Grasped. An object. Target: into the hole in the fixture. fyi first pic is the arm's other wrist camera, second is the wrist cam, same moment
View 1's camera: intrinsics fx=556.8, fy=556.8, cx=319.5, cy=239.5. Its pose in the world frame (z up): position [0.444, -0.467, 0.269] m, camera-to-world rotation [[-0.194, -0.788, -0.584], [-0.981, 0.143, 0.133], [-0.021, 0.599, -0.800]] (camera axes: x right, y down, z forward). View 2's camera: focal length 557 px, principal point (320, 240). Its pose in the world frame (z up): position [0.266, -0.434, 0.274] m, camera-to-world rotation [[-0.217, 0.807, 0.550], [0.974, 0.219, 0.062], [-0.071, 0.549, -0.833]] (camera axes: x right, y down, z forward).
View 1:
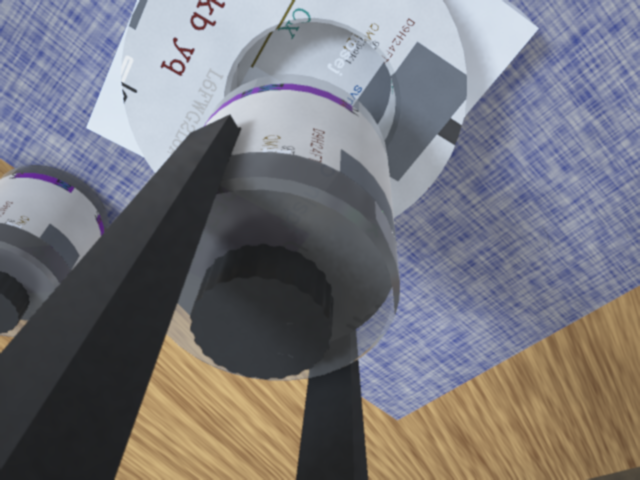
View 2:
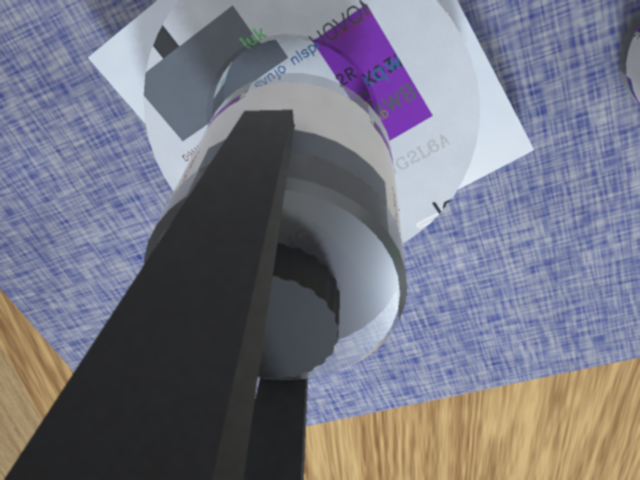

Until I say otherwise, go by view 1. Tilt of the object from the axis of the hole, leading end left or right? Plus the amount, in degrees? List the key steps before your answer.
Leading end at (293, 164)
50 mm back along its center line: (276, 248)
If it were straight, that would be at (282, 252)
The difference has a component of 6.0 px left
At about 3.6 px/mm, that's 6.0 / 3.6 = 1.7 mm
Its tail end leans asin(1.7 / 50) = 2° that way, so its leading end points right
=> Right, 2 deg

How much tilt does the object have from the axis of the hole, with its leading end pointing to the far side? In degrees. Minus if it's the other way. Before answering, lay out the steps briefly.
Leading end at (293, 164)
50 mm back along its center line: (276, 248)
If it were straight, that would be at (282, 252)
The difference has a component of 3.0 px to the near side
At about 2.83 px/mm, that's 3.0 / 2.83 = 1.1 mm
Its tail end leans asin(1.1 / 50) = 1° that way, so its leading end points to the far side
=> 1

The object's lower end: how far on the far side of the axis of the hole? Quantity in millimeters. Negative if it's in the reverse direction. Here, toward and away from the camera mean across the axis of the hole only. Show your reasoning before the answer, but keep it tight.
View 1: leading end at (293, 164), hole at (312, 109)
View 2: leading end at (297, 163), hole at (292, 124)
Let g be the gap along the axis, d the offset away from view 1's camera, and s the offset to the right in view 1
s ≈ -5.0 mm
In view 1 it looks 19.3 mm out along the axis: 0.4 g + 0.92 d + 0.02 s = 19.3
In view 2 it looks 12.4 mm out along the axis: 0.39 g - 0.9 d - 0.2 s = 12.4
Solving: g = 38.9 mm, d = 4.2 mm
=> 4.2
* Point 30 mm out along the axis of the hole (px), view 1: (309, 143)
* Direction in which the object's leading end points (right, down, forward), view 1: [0.05, -0.58, 0.81]
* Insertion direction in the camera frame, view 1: [0.02, -0.60, 0.80]
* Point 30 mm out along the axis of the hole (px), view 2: (283, 154)
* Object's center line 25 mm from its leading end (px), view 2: (291, 200)
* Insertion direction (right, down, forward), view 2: [0.07, -0.55, 0.83]
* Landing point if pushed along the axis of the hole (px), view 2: (307, 122)
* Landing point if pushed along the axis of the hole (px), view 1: (298, 117)
